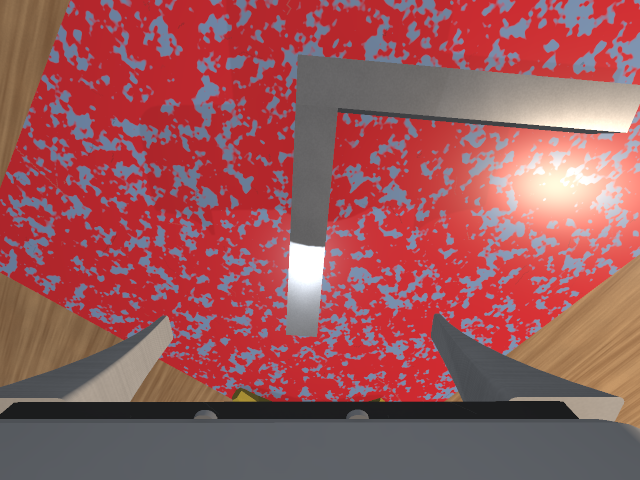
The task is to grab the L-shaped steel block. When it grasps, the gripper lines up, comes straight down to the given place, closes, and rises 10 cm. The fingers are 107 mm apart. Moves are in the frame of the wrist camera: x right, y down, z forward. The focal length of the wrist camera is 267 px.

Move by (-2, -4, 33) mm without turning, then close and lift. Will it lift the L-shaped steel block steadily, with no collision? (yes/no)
no

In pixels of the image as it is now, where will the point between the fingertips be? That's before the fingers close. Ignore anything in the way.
(300, 299)

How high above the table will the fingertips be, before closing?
25 mm
